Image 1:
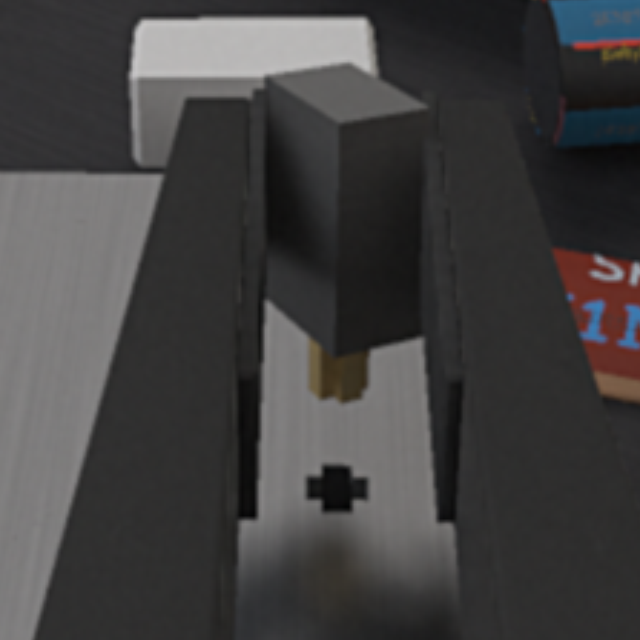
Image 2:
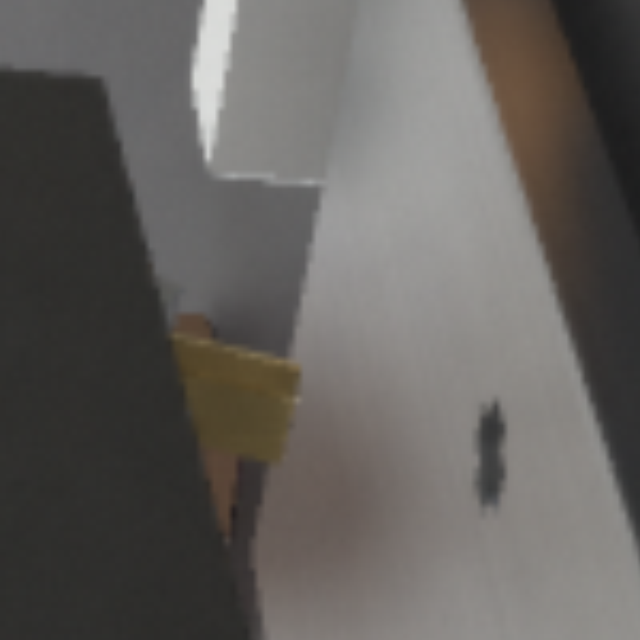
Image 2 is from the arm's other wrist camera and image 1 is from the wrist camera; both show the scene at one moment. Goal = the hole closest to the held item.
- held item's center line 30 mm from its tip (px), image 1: [344, 98]
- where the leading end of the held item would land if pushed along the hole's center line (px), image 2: [483, 430]
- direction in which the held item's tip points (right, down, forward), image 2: [0.96, 0.21, -0.21]
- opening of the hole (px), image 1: [336, 488]
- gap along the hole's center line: 10.8 mm
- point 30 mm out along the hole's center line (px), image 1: [341, 248]
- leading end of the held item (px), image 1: [338, 389]

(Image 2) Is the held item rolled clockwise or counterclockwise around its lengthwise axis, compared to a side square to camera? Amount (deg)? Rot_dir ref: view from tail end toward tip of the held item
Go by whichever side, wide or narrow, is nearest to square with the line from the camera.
Hard to tell from this view: somewhere between 30° clockwise and 1° counterclockwise. A closer look or another angle would help.
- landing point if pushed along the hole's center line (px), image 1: [336, 471]
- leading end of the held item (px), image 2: [292, 414]

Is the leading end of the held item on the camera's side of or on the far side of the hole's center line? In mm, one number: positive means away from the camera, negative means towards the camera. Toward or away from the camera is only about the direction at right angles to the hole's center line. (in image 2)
1.7

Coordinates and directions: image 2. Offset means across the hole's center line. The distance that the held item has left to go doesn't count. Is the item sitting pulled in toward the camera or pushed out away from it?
Pushed out away from the camera, 1.7 mm.
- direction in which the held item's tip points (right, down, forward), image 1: [-0.01, 0.98, 0.22]

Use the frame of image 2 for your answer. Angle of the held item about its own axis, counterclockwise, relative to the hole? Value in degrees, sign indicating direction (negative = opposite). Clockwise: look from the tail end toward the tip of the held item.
29
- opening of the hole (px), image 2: [490, 456]

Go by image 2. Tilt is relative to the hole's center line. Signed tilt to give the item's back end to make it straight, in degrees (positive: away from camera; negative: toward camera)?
-11°

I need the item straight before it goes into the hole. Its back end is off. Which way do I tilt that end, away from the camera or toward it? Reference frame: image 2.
Toward the camera.
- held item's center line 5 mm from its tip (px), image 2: [204, 392]

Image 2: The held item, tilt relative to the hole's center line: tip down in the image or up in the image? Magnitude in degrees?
down, 10°

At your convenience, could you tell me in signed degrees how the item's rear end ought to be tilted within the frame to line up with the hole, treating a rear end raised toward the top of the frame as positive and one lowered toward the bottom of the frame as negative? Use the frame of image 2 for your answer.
-10°

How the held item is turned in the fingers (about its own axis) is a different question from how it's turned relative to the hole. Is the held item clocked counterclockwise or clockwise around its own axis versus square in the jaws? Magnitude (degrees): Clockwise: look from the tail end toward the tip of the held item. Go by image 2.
counterclockwise, 29°

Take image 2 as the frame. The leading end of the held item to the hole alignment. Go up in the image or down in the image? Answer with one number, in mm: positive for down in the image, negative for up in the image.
1.4

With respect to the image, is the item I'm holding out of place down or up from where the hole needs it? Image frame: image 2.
up
